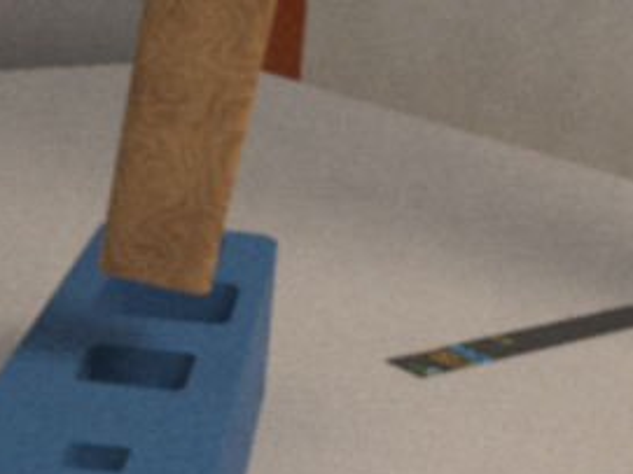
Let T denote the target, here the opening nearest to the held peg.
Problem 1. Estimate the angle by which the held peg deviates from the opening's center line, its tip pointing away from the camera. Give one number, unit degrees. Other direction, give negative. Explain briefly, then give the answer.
If it were straight, the held peg would be seen about 73° from end-on
It's seen about 62° from end-on
Its rear end leans 73 - 62 = 11° nearer to the camera, so its tip points further from the camera
Answer: 11
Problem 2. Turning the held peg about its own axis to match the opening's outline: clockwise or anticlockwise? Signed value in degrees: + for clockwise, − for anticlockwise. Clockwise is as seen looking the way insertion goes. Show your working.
Across its tip, its midline runs from (103, 245) to (213, 270)
Matched to the opening, that would run from (104, 243) to (212, 271)
So it's rolled about 3° anticlockwise
Answer: 3
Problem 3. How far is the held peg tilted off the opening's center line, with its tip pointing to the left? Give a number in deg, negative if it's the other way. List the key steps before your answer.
Tip at (158, 257)
50 mm back along its center line: (206, 22)
If it were straight, that would be at (171, 5)
The difference has a component of 35.0 px to the right
At about 5.26 px/mm, that's 35.0 / 5.26 = 6.7 mm
Its rear end leans asin(6.7 / 50) = 8° that way, so its tip points to the left
Answer: 8
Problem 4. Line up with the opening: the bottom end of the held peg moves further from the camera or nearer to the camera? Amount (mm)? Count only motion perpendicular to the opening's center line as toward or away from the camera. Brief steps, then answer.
Tip at (158, 257), opening at (136, 366)
Gap along the axis ≈ 23.0 mm
Pushed straight in, it lands at (153, 362)
Its miss has a component of 5.4 px further from the camera
Scale that way ≈ 1.64 px/mm
Offset = 5.4 / 1.64 = 3.3 mm
Answer: 3.3 mm nearer
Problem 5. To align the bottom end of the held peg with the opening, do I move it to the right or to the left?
left
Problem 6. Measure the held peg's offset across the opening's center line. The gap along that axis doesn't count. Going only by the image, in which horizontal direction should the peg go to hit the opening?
Leftward
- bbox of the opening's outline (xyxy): [71, 342, 198, 392]
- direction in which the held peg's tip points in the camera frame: [-0.21, 0.76, 0.61]
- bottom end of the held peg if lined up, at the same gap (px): (141, 261)
